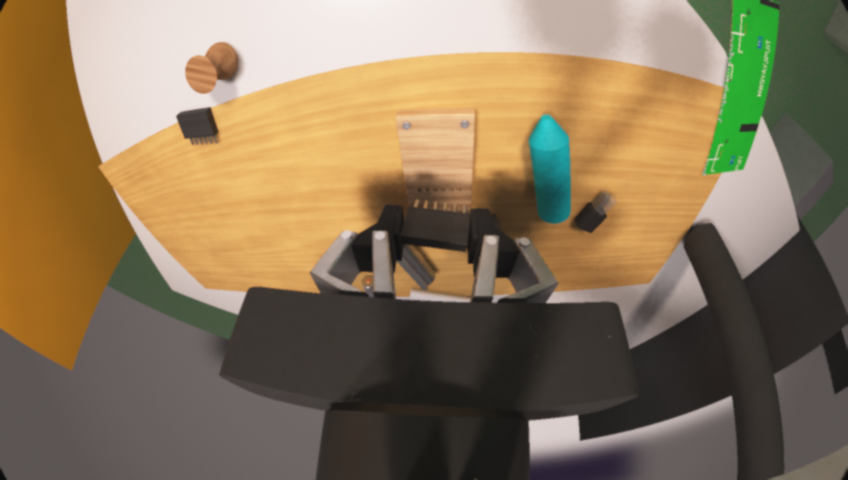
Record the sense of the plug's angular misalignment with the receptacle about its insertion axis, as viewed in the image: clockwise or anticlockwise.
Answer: clockwise
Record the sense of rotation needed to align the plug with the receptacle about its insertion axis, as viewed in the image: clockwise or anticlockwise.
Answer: anticlockwise
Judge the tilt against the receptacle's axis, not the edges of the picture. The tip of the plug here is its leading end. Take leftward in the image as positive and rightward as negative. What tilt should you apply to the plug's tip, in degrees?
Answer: 6°
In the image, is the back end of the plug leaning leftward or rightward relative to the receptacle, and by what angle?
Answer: Leftward, 6°
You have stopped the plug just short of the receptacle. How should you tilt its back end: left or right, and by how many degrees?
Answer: Right, 6°
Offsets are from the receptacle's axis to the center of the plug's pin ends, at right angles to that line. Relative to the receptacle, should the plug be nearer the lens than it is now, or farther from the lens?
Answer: Farther
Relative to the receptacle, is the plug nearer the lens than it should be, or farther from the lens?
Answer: Nearer
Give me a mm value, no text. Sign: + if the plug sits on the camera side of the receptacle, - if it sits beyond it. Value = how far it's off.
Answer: 17.2
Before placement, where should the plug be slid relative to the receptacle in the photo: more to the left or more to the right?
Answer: It should be slid more to the left.
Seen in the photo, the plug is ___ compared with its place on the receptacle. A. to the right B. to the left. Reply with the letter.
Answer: A
